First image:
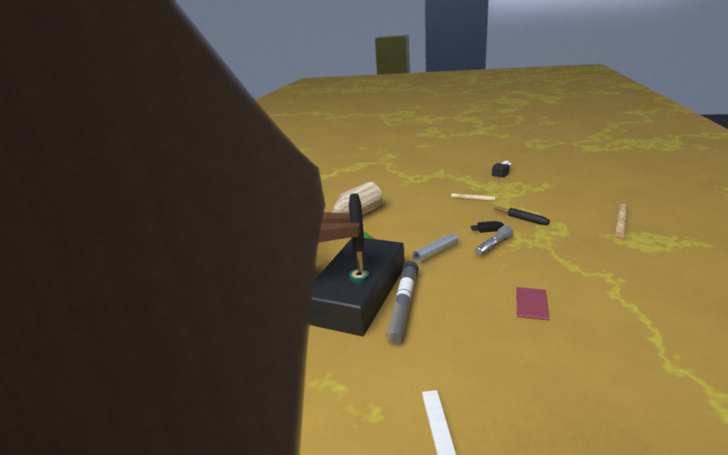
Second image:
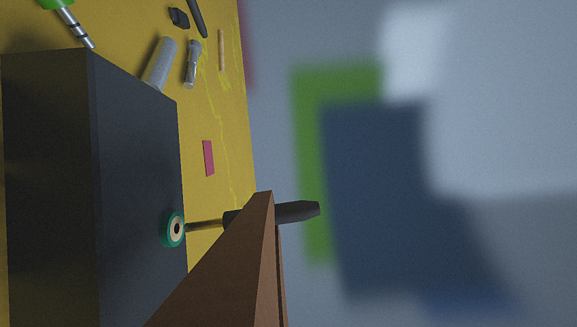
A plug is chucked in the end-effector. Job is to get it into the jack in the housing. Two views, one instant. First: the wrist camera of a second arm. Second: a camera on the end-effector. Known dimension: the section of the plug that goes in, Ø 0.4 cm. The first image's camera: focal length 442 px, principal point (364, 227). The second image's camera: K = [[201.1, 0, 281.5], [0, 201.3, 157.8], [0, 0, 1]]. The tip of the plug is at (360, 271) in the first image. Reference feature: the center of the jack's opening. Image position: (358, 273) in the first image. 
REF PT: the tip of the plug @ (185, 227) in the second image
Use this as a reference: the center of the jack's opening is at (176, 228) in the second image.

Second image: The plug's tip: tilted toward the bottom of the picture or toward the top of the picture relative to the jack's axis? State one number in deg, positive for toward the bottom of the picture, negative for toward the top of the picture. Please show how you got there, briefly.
Tip at (185, 227)
50 mm back along its center line: (299, 210)
If it were straight, that would be at (299, 218)
The difference has a component of 7.0 px toward the top of the picture
At about 2.41 px/mm, that's 7.0 / 2.41 = 2.9 mm
Its back end leans asin(2.9 / 50) = 3° that way, so its tip points toward the bottom of the picture
So: 3
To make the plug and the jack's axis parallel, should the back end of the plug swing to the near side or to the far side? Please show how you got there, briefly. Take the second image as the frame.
If it were straight, the plug would be seen about 64° from end-on
It's seen about 62° from end-on
Its back end leans 64 - 62 = 2° to the near side, so its tip points to the far side
So: Far side
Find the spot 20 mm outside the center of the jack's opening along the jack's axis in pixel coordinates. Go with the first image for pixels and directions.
(356, 250)
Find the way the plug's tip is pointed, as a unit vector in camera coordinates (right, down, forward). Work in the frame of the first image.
[0.07, 0.92, 0.38]
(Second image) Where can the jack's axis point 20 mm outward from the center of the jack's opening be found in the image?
(223, 224)
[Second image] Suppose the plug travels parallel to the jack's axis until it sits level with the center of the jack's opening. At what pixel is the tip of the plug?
(179, 228)
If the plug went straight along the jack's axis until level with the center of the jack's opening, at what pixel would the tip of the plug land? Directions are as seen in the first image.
(360, 274)
